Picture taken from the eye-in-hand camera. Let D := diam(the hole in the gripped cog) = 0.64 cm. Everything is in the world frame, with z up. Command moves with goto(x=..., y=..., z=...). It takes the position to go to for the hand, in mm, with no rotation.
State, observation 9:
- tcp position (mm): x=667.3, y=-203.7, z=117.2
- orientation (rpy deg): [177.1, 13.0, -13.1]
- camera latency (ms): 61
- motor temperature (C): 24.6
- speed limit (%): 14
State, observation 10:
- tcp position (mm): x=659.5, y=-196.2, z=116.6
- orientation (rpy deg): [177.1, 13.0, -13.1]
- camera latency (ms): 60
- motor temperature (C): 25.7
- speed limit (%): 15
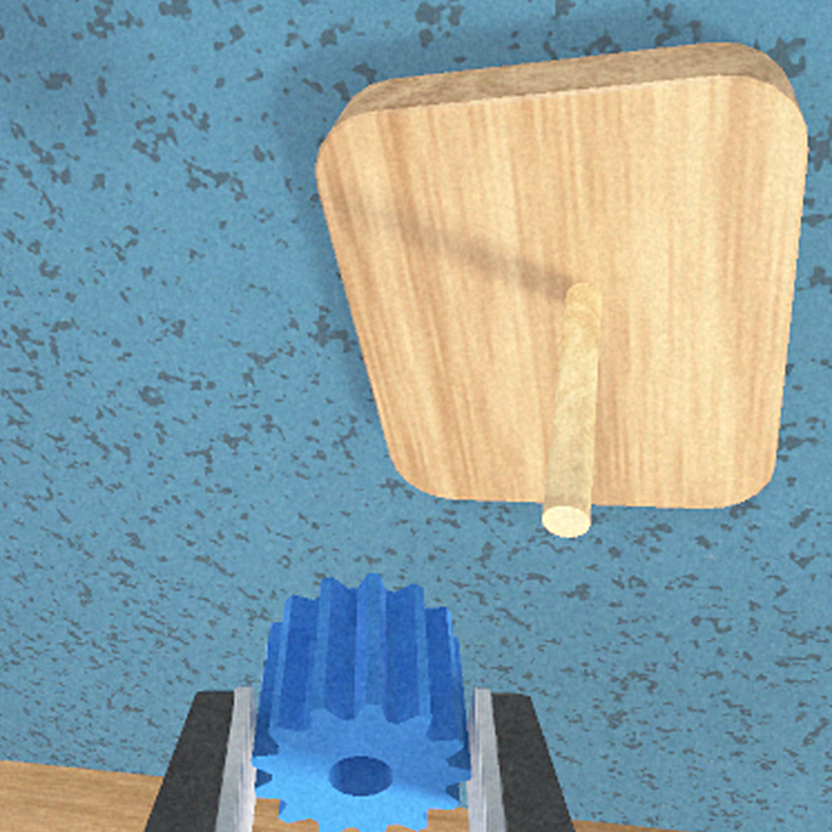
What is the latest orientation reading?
[177.1, 13.0, -13.1]
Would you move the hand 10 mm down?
goto(x=659.5, y=-196.2, z=106.6)
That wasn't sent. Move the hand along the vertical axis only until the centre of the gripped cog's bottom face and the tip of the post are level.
goto(x=659.5, y=-196.2, z=96.0)
